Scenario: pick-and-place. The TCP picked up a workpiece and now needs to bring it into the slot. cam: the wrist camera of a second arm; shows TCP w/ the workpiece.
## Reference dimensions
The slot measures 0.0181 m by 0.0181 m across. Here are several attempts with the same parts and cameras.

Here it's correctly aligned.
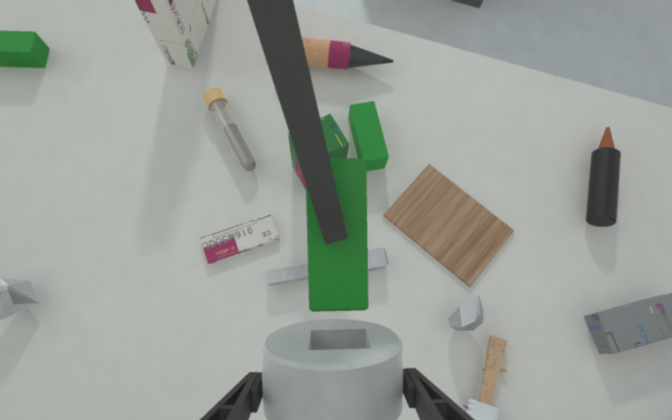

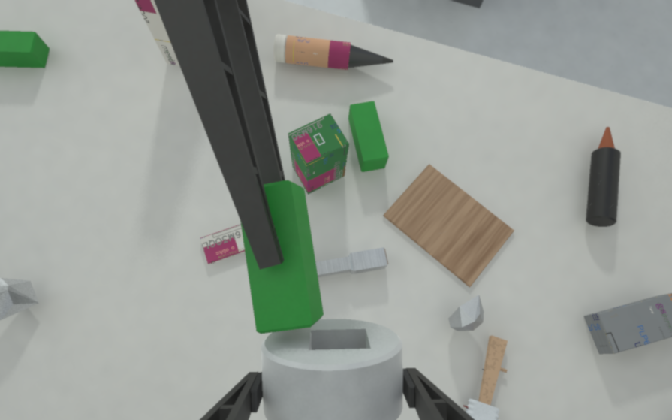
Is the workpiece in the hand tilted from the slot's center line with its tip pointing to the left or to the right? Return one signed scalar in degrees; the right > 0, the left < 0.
7
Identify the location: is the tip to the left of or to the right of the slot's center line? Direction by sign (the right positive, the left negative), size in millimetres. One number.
-14.4
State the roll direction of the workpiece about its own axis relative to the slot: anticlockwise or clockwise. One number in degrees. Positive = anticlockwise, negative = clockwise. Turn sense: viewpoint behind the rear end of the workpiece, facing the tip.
-10
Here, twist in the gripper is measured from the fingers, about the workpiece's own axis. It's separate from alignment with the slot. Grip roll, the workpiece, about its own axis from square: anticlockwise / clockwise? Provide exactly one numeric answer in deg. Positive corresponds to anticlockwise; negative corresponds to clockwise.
-2
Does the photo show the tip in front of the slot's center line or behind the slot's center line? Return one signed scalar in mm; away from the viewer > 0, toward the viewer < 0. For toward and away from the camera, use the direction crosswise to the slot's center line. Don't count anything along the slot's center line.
1.9
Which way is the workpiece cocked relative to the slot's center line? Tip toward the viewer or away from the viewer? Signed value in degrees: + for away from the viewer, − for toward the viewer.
-9
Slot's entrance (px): (338, 338)
